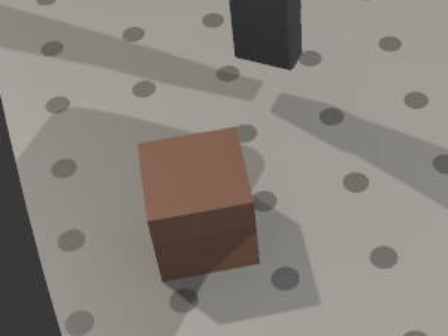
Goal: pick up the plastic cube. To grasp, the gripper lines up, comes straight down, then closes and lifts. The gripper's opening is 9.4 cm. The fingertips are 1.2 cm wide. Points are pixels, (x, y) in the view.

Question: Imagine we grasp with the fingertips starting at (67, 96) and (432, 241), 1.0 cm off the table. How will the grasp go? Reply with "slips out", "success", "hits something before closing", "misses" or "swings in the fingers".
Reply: slips out
